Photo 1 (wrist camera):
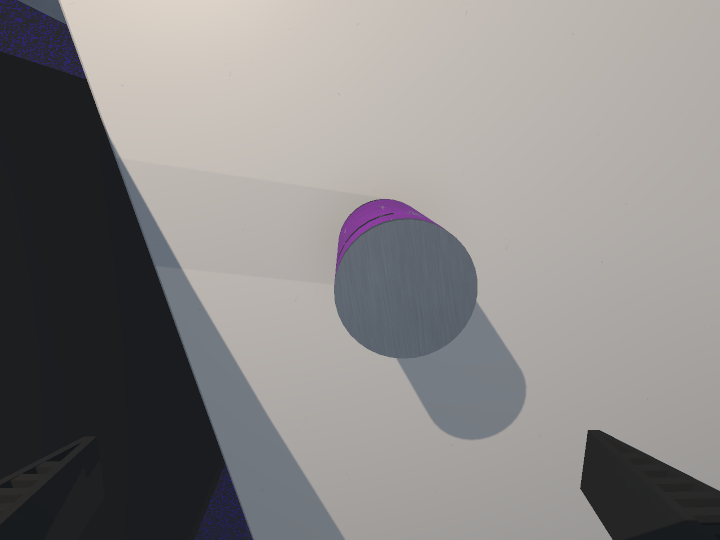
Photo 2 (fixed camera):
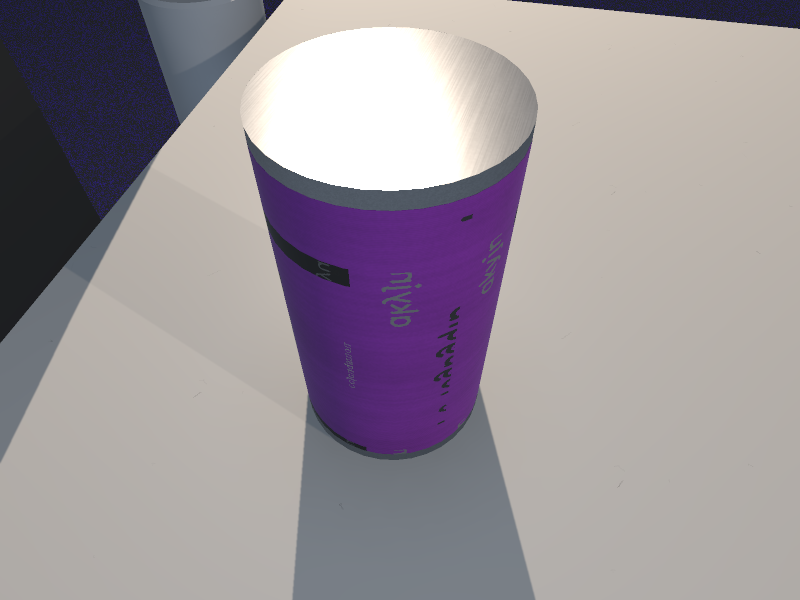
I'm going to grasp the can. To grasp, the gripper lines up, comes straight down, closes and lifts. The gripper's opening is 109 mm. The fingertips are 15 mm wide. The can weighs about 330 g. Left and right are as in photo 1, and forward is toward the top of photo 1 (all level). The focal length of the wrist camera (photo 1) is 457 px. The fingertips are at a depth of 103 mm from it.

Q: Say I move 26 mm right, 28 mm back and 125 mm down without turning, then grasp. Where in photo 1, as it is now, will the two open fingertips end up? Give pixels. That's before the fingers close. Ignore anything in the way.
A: (290, 354) and (503, 352)

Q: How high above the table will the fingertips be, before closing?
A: 107 mm

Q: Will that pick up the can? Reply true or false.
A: false
